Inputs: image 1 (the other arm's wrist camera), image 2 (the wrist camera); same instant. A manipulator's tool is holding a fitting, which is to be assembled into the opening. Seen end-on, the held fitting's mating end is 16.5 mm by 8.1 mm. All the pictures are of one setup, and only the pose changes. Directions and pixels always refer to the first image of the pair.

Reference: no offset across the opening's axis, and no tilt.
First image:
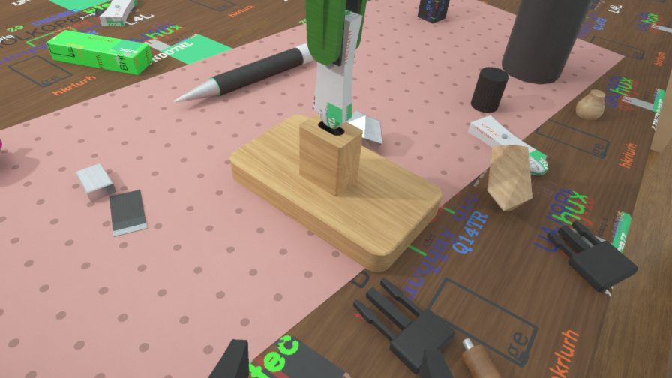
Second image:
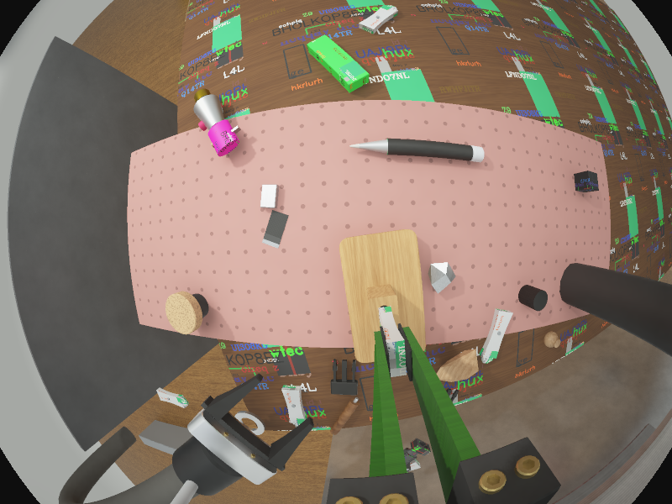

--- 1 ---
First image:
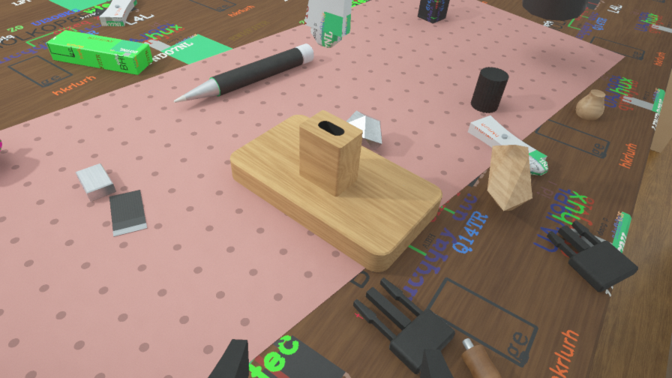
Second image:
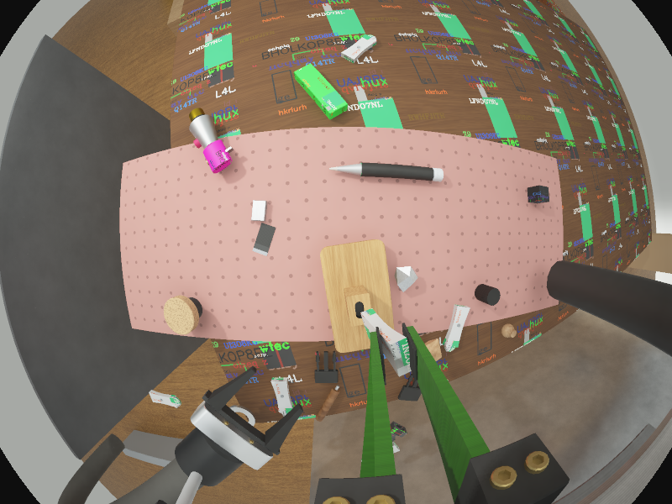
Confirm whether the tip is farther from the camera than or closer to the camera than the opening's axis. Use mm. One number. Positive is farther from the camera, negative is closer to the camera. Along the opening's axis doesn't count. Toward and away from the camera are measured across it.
4.7
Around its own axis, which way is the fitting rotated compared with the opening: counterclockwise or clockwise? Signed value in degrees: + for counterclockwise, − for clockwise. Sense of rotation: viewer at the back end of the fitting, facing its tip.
9
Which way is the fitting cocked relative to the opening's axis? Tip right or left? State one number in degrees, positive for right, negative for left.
-5
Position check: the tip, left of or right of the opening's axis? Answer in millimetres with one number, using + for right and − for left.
-5.5

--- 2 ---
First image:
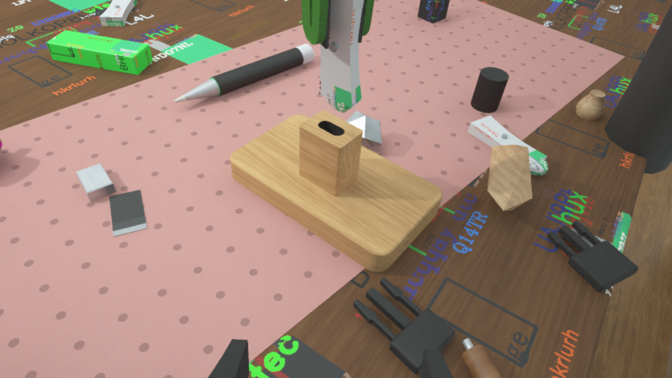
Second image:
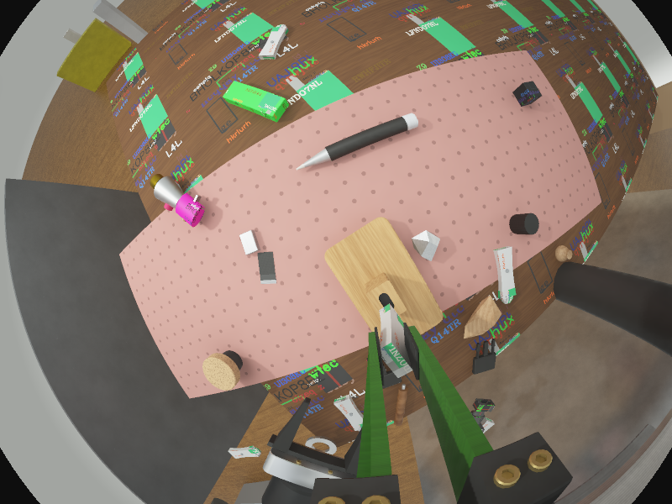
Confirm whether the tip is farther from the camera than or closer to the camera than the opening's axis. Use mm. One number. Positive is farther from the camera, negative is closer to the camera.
-3.0
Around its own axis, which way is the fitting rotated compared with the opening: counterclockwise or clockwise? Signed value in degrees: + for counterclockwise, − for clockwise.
4
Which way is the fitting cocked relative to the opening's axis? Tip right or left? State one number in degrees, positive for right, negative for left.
4
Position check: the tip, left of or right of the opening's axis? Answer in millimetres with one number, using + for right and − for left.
4.2
